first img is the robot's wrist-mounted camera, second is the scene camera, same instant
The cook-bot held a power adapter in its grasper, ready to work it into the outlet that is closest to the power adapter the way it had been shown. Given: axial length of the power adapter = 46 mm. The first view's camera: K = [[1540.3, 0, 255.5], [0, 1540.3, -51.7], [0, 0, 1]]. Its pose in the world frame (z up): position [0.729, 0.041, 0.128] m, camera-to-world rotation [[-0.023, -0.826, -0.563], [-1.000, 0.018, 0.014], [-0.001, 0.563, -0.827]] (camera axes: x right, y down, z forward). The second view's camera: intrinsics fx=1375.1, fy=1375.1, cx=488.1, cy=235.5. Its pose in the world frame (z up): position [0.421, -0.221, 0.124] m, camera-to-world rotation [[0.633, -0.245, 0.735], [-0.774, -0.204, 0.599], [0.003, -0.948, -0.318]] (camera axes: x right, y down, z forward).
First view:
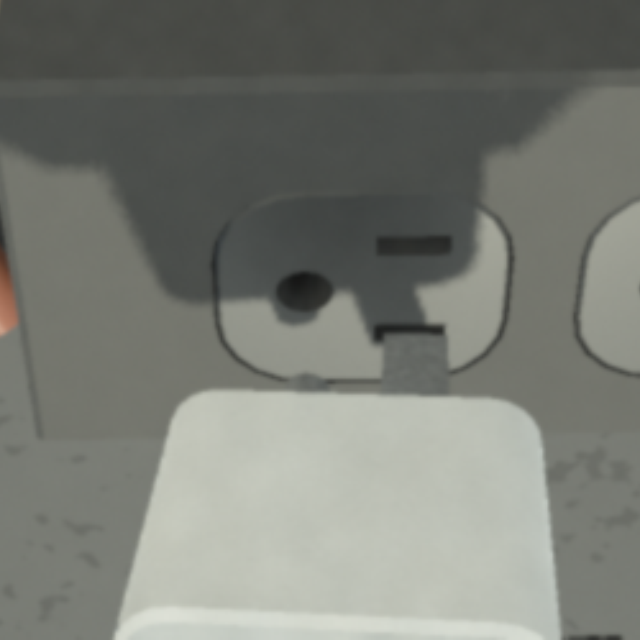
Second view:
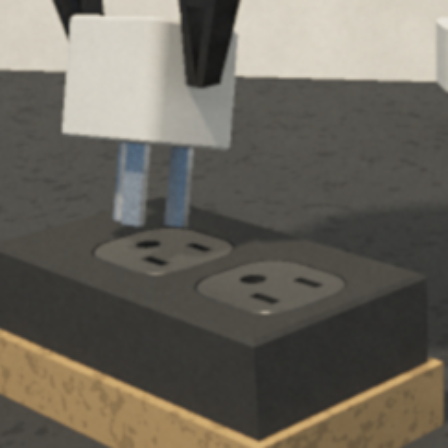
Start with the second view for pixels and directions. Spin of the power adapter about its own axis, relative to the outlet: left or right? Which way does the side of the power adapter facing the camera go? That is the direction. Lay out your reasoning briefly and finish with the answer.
Across its tip, its midline runs from x=114, y=224 to x=163, y=225
Matched to the outlet, that would run from x=114, y=224 to x=164, y=225
So it's rolled about 2° right
=> right
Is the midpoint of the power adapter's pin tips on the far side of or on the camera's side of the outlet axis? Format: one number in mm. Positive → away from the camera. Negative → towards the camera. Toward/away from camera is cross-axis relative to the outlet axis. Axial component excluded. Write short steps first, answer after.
The second view: tip at x=139, y=224, outlet at x=163, y=249
The first view: tip at x=365, y=391, outlet at x=361, y=291
Let g be the gap along the axis, d the offset away from the second view's camera, and s the offset to the right in the second view
s ≈ -5.0 mm
In the second view it looks 6.1 mm out along the axis: 0.95 g + 0.32 d = 6.1
In the first view it looks -0.4 mm across the axis (right is positive): -0.76 d + 0.65 s = -0.4
Solving: g = 7.7 mm, d = -3.8 mm
=> -3.8
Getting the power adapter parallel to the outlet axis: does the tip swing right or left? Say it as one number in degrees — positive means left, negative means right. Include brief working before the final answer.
Tip at x=139, y=224
30 mm back along its center line: x=149, y=95
If it were straight, that would be at x=129, y=98
The difference has a component of 20.5 px right
At about 4.52 px/mm, that's 20.5 / 4.52 = 4.5 mm
Its back end leans asin(4.5 / 30) = 9° that way, so its tip points left
=> -9
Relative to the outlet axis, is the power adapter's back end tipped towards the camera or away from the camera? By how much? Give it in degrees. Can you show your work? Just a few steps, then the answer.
If it were straight, the power adapter would be seen about 72° from end-on
It's seen about 86° from end-on
Its back end leans 86 - 72 = 14° away from the camera, so its tip points towards the camera
=> 14° away
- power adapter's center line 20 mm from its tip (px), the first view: x=355, y=525
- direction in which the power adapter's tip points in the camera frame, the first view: [0.11, -0.32, 0.94]
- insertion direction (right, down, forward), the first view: [0.00, -0.56, 0.83]
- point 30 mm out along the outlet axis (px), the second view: x=154, y=126
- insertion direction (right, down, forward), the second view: [0.00, 0.95, 0.32]
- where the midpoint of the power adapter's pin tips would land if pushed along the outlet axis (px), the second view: x=142, y=256
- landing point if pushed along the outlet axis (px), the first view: x=361, y=332
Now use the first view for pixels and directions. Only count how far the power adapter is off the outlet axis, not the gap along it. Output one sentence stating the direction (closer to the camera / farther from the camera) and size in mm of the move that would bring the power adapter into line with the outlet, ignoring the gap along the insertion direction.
Move it 6.2 mm closer to the camera.
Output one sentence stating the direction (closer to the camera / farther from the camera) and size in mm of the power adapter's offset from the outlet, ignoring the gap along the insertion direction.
The power adapter is 6.2 mm farther from the camera.
